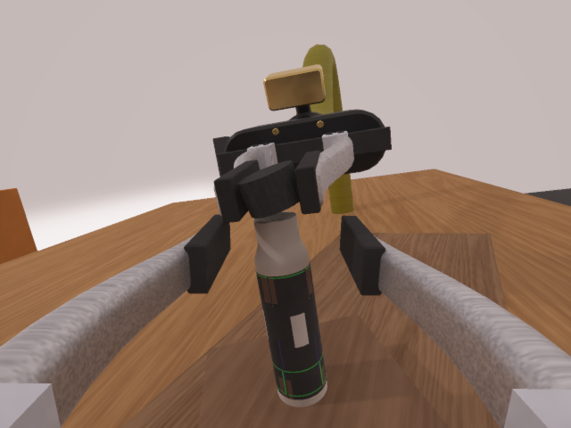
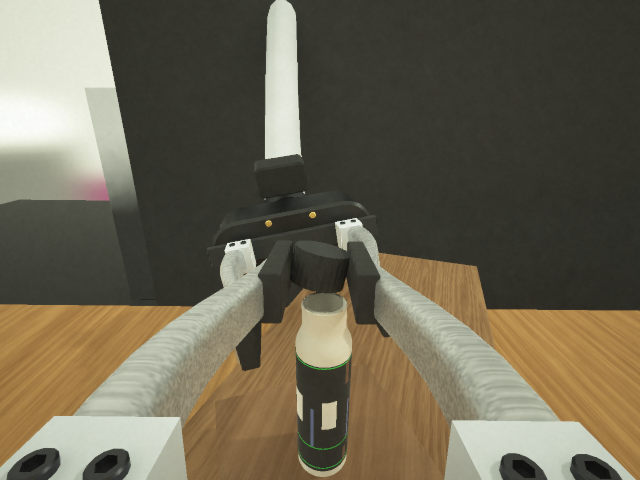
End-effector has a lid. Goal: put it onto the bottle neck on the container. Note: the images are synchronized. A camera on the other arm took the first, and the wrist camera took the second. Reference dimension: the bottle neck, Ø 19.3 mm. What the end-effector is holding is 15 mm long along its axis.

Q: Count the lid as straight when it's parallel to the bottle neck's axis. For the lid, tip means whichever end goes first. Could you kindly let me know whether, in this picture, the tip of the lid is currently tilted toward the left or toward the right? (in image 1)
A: The tip is tilted toward the right.
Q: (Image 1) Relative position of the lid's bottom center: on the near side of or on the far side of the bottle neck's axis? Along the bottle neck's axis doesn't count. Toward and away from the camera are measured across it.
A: near side
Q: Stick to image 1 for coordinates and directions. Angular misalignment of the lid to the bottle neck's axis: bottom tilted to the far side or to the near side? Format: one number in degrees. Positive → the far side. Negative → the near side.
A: 5
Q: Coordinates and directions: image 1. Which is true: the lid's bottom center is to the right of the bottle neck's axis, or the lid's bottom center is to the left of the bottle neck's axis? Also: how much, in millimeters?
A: right, 2 mm
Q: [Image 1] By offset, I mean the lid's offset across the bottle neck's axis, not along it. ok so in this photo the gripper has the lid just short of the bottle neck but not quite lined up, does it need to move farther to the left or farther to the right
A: farther to the left
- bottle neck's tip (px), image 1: (274, 216)
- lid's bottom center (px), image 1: (277, 205)
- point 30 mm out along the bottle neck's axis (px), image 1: (263, 148)
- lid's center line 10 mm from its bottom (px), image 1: (268, 183)
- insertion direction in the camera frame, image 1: [0.15, 0.97, 0.20]
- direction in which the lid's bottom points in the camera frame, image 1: [0.37, 0.89, 0.28]
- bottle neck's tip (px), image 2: (324, 302)
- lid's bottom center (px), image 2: (315, 281)
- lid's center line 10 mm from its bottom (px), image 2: (320, 259)
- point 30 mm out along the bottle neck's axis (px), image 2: (325, 234)
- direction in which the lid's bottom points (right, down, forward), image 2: [-0.22, 0.95, 0.21]
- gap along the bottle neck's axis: 6 mm
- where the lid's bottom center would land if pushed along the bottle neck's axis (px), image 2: (315, 294)
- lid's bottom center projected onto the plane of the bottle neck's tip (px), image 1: (280, 219)
